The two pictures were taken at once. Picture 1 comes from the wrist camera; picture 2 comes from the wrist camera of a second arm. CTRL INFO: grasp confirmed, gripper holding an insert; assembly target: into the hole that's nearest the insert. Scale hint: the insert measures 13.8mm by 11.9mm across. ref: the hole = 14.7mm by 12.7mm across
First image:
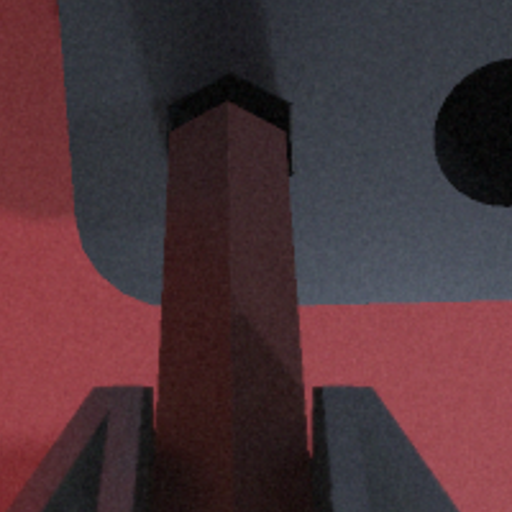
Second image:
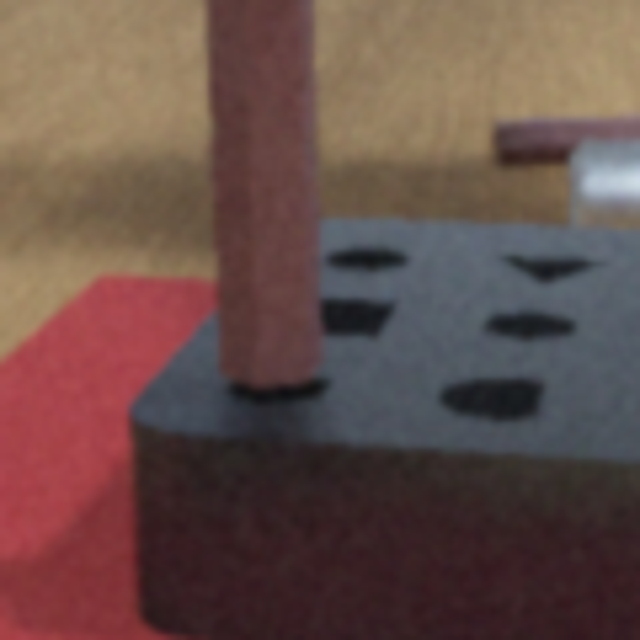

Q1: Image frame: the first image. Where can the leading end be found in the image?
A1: (227, 162)

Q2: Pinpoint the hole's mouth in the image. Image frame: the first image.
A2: (230, 141)

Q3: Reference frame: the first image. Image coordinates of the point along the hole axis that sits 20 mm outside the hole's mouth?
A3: (232, 224)

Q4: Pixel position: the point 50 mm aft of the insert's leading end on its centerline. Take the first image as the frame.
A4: (231, 435)

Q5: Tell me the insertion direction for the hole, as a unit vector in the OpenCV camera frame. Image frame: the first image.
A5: [-0.01, -0.55, 0.84]

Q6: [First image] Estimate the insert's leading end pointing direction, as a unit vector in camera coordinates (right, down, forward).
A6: [-0.01, -0.58, 0.81]

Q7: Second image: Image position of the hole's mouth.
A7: (276, 385)

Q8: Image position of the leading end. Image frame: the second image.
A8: (271, 368)

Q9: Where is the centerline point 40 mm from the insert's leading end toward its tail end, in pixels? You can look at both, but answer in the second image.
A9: (262, 63)

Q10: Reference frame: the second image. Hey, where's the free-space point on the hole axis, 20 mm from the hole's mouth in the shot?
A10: (273, 236)

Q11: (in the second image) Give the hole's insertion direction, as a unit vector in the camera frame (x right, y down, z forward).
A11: [0.01, 0.96, 0.29]

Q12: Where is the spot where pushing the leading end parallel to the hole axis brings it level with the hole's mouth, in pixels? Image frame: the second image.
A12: (271, 388)

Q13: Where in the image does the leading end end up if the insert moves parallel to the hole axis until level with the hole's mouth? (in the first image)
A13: (227, 151)

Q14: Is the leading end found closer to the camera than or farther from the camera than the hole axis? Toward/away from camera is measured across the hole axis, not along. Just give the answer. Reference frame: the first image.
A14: farther

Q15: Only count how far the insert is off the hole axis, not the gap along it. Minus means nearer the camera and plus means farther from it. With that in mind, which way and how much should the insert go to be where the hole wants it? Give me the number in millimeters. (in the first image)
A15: -1.2 mm

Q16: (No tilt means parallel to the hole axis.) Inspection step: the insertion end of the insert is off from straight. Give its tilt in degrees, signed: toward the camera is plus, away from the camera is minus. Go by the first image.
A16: 2.3°
